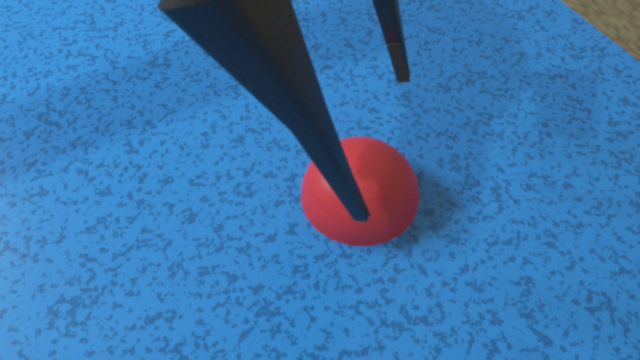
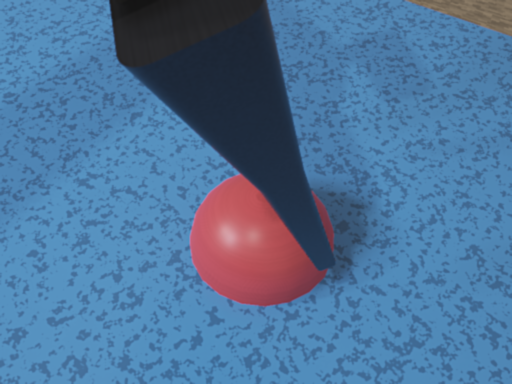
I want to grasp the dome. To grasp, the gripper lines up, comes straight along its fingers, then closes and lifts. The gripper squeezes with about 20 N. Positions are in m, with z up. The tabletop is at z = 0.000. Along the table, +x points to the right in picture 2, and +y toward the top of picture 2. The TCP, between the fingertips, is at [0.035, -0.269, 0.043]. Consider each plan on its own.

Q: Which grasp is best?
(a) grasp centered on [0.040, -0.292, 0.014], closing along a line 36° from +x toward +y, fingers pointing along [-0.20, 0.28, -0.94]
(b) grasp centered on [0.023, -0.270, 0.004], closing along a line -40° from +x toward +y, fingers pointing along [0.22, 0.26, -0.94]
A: (b)

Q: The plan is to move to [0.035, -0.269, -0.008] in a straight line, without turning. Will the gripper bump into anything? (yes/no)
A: yes
